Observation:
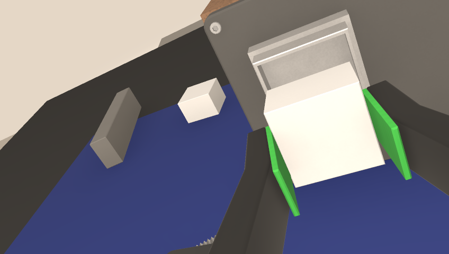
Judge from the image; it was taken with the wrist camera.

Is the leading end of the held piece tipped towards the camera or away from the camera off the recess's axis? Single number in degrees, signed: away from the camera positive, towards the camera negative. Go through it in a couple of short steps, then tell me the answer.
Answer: Leading end at (320, 112)
20 mm back along its center line: (324, 137)
If it were straight, that would be at (324, 141)
The difference has a component of 4.4 px towards the camera
At about 2.48 px/mm, that's 4.4 / 2.48 = 1.8 mm
Its rear end leans asin(1.8 / 20) = 5° that way, so its leading end points away from the camera
=> 5

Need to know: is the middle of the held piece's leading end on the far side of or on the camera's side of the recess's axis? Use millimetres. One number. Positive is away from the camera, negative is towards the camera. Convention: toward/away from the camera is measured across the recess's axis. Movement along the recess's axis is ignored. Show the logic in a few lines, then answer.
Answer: Leading end at (320, 112), recess at (313, 88)
Gap along the axis ≈ 13.4 mm
Pushed straight in, it lands at (317, 96)
Its miss has a component of 8.5 px away from the camera
Scale that way ≈ 2.18 px/mm
Offset = 8.5 / 2.18 = 3.9 mm
=> 3.9

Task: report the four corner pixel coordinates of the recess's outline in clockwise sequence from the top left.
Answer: (257, 66), (345, 33), (369, 111), (287, 135)

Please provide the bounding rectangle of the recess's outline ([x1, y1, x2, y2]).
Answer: [257, 33, 369, 135]

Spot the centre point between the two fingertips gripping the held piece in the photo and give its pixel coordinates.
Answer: (322, 129)

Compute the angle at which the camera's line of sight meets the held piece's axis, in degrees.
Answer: 25

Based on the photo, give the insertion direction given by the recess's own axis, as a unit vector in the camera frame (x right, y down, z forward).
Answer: [0.14, -0.52, 0.84]

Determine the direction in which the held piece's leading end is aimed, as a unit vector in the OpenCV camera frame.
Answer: [0.15, -0.44, 0.88]

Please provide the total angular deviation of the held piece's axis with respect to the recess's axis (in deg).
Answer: 5
